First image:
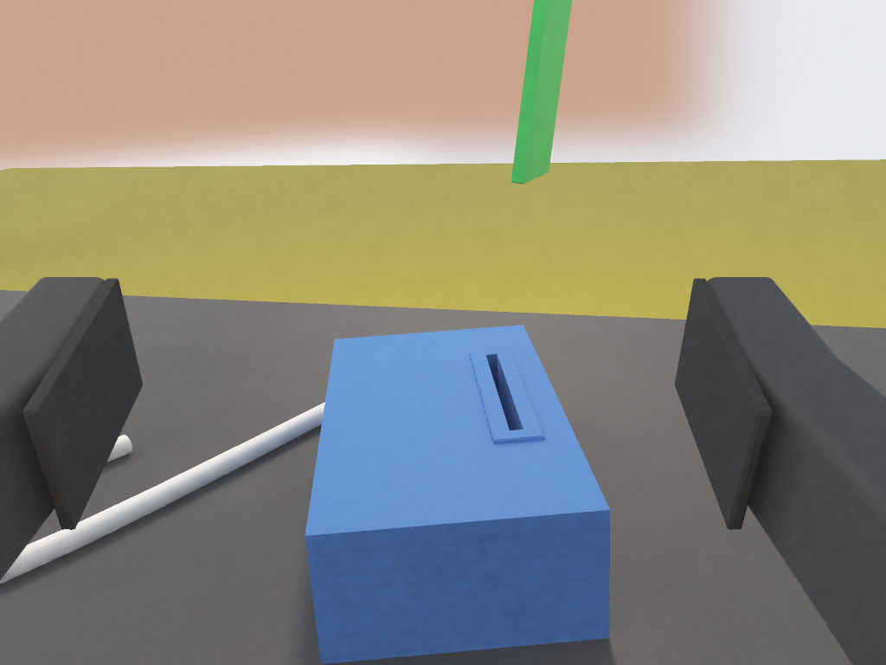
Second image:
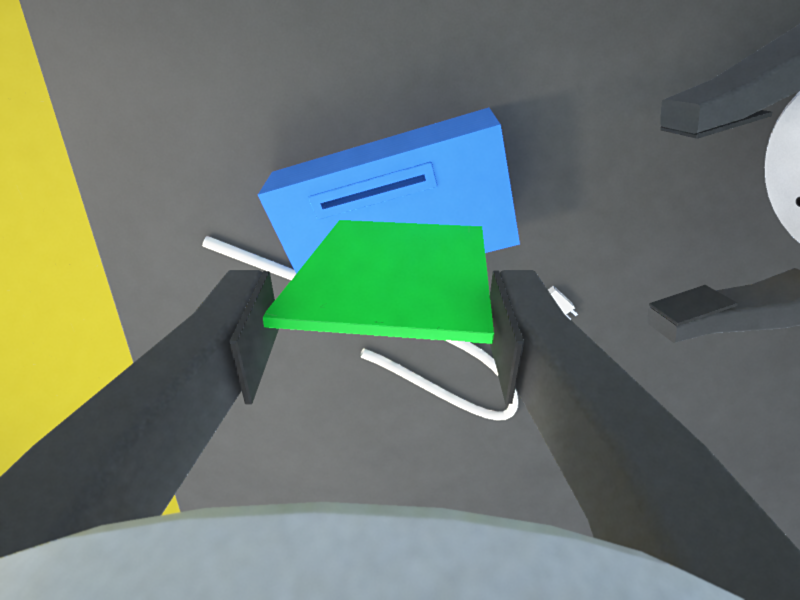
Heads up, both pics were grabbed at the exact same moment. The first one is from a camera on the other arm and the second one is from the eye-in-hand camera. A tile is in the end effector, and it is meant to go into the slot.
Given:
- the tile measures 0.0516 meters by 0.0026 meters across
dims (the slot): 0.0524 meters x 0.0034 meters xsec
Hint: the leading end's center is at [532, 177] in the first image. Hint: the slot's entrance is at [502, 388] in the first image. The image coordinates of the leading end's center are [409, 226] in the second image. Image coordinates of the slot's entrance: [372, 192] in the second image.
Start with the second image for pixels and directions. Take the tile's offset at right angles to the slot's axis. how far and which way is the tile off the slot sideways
15.9 mm right
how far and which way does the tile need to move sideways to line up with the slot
15.9 mm left
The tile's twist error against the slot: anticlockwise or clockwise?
The twist error is clockwise.
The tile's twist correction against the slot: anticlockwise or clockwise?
The twist correction is anticlockwise.
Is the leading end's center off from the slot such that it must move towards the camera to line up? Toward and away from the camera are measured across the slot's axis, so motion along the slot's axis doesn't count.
No
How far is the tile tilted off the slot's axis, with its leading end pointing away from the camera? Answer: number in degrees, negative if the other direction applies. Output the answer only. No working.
8
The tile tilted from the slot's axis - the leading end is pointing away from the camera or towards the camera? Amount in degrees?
8° away
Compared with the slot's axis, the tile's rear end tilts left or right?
Left
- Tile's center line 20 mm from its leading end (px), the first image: [543, 87]
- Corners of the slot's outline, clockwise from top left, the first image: [485, 354], [497, 353], [523, 429], [509, 430]
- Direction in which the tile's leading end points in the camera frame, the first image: [-0.11, 0.96, 0.24]
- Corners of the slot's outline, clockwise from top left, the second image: [320, 203], [424, 174], [426, 180], [322, 209]
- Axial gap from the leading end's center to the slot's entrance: 60.2 mm
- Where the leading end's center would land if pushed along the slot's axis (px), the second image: [406, 168]
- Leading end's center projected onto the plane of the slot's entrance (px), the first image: [537, 415]
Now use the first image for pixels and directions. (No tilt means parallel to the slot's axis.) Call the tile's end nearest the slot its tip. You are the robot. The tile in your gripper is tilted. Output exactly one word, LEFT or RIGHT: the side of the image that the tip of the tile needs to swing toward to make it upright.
RIGHT
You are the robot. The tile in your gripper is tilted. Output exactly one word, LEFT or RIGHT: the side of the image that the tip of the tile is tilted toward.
LEFT
